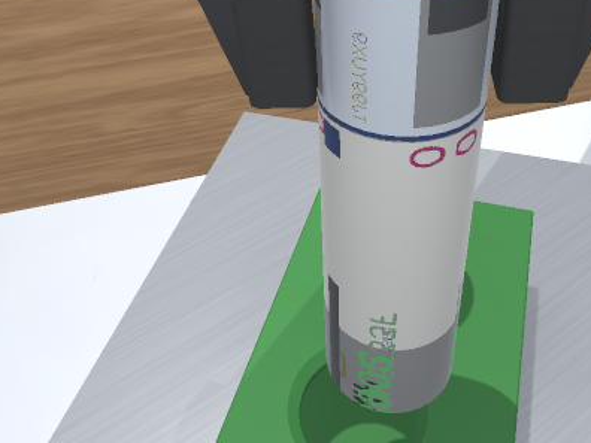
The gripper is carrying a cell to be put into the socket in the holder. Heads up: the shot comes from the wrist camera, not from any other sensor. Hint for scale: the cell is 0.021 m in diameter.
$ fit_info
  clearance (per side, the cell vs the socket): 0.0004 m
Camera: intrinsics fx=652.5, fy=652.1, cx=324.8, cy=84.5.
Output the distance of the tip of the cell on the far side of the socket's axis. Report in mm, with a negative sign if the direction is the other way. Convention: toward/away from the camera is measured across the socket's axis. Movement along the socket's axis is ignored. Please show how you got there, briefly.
Tip at (388, 354), socket at (357, 405)
Gap along the axis ≈ 16.9 mm
Pushed straight in, it lands at (389, 402)
Its miss has a component of 2.3 px farther from the camera
Scale that way ≈ 5.49 px/mm
Offset = 2.3 / 5.49 = 0.4 mm
Answer: 0.4

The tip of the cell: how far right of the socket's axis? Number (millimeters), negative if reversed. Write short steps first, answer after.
Tip at (388, 354), socket at (357, 405)
Gap along the axis ≈ 16.9 mm
Pushed straight in, it lands at (389, 402)
Its miss has a component of 32.6 px right
Scale that way ≈ 5.44 px/mm
Offset = 32.6 / 5.44 = 6.0 mm
Answer: 6.0

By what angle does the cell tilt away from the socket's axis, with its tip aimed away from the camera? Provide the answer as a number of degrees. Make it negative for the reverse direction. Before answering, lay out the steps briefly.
If it were straight, the cell would be seen about 28° from end-on
It's seen about 36° from end-on
Its top leans 36 - 28 = 8° farther from the camera, so its tip points closer to the camera
Answer: -8

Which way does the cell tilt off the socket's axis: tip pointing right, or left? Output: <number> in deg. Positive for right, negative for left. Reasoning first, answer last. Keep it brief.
Tip at (388, 354)
50 mm back along its center line: (400, 107)
If it were straight, that would be at (383, 139)
The difference has a component of 20.3 px right
At about 8.12 px/mm, that's 20.3 / 8.12 = 2.5 mm
Its top leans asin(2.5 / 50) = 3° that way, so its tip points left
Answer: -3

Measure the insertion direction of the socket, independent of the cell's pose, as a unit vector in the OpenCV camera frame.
[0.07, 0.78, 0.63]

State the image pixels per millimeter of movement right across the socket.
5.4

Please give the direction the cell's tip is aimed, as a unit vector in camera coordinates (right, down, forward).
[0.02, 0.85, 0.53]

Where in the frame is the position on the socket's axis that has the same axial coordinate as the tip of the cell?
(353, 358)
